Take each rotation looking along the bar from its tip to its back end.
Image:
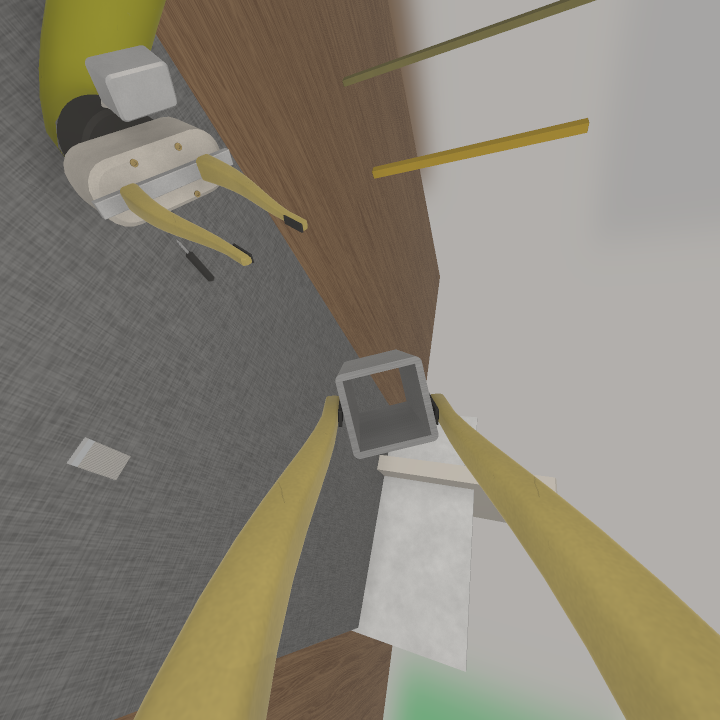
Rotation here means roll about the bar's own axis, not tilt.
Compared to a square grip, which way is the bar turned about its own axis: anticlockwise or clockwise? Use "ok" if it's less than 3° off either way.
clockwise
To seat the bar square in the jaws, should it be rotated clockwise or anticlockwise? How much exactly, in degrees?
anticlockwise, 12.7°
